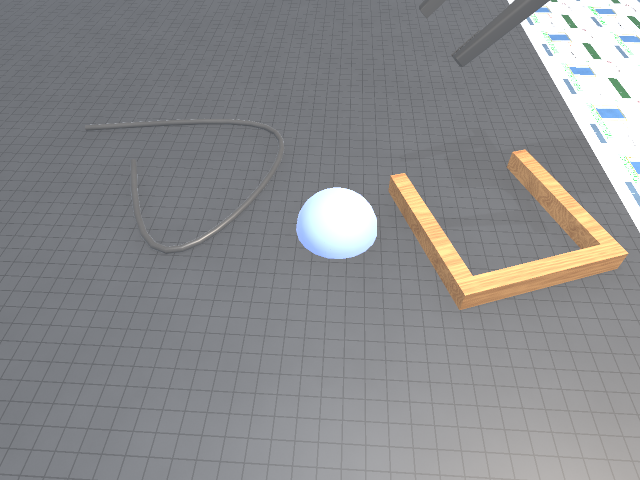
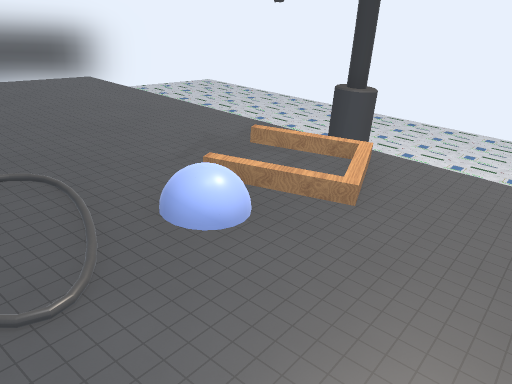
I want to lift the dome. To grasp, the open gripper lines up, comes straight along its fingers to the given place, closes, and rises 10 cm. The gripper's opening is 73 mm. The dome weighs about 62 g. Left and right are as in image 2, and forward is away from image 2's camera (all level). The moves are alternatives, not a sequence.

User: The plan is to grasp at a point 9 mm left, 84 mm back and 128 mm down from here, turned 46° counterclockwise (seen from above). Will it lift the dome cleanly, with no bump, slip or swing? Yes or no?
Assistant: No

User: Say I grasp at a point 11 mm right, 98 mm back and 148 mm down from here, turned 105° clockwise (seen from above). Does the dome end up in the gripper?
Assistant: No.

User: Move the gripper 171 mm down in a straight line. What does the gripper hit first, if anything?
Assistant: The U-shaped part

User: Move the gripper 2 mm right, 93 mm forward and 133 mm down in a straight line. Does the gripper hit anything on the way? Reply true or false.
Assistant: false

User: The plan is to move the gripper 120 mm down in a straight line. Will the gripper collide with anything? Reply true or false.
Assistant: false
